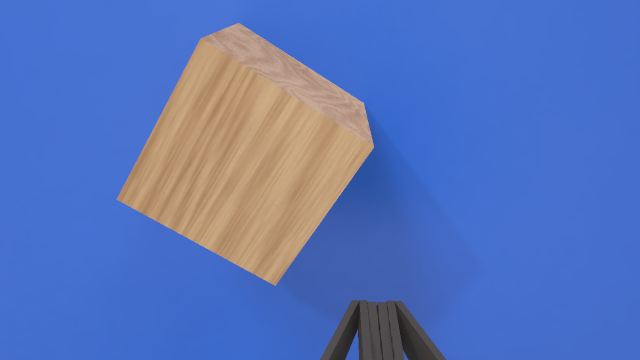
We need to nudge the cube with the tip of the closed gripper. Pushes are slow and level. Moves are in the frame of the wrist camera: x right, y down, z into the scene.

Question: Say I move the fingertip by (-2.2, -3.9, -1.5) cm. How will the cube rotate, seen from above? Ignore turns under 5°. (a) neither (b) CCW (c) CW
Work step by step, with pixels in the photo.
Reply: The push goes from (375, 315) to (268, 133).
In the photo, it goes mostly up.
The center of mass is at (255, 145). Projected to the push's height, it's at (245, 165).
The push's line passes right of the center of mass.
Pushing up, right of the center of mass, turns it counterclockwise.
Answer: b

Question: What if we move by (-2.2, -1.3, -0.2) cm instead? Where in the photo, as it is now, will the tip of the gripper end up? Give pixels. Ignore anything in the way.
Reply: (275, 256)

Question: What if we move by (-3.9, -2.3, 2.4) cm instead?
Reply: (221, 206)

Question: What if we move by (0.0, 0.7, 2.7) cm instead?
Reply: (364, 314)
